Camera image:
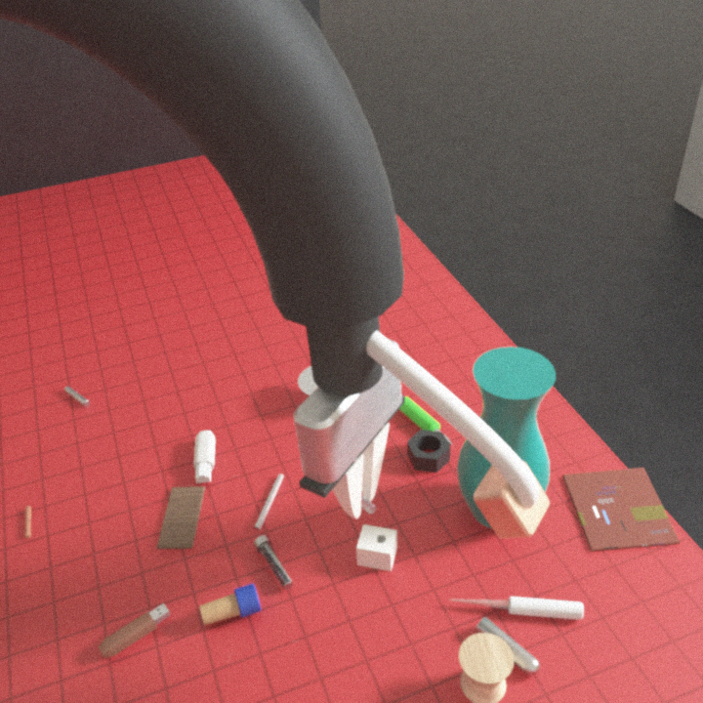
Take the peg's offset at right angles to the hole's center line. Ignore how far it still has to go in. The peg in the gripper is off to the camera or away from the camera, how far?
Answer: Away from the camera, 3.3 mm.
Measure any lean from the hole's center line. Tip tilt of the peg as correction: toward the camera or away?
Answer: As correction, the tip should be tilted 24° toward the camera.
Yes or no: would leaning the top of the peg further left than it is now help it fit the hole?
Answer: no
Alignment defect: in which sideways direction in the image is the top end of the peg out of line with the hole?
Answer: Left
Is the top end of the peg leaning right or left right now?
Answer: Left
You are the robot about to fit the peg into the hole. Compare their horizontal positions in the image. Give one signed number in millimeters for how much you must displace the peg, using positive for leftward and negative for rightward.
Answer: -6.2 mm
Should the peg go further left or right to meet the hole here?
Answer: right
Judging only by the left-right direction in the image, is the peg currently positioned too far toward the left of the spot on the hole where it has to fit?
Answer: Yes
